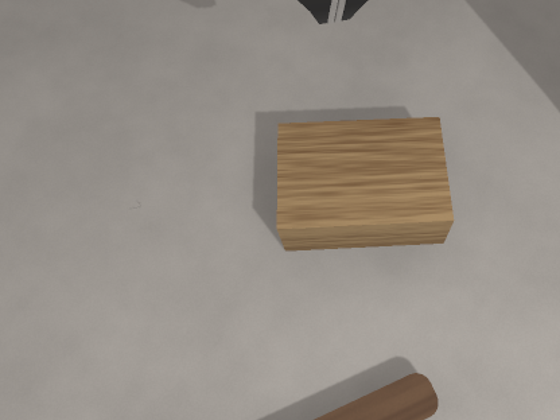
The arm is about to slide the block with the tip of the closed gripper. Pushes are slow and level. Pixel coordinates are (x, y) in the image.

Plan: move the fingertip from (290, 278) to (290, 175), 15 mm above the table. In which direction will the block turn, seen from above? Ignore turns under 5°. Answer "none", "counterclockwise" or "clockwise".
clockwise
